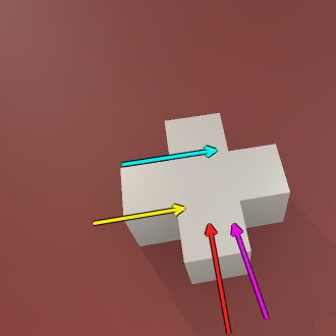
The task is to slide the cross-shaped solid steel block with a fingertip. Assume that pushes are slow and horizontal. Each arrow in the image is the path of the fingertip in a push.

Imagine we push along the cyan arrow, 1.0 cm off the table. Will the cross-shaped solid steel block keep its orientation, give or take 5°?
No
